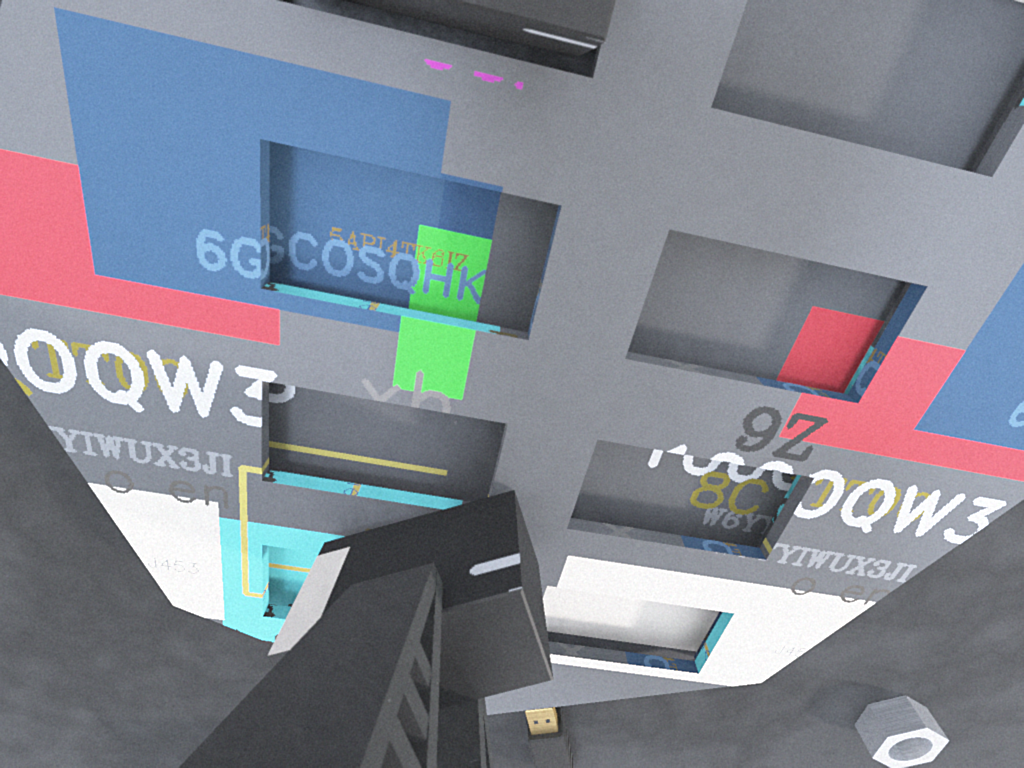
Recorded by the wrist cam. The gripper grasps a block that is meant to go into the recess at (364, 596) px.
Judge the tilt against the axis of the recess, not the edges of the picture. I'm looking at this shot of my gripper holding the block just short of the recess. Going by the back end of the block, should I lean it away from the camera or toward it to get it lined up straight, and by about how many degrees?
Away from the camera, 10°

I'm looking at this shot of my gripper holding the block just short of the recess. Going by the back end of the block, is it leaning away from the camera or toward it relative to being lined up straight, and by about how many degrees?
Toward the camera, 10°

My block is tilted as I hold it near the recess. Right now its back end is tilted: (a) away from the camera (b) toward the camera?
b

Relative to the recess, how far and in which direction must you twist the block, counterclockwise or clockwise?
Twist it 28° clockwise.

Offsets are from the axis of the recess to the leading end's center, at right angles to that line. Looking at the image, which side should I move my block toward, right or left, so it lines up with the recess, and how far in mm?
Left, 13 mm

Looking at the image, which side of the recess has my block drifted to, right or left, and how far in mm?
Right, 13 mm

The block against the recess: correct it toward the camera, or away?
away
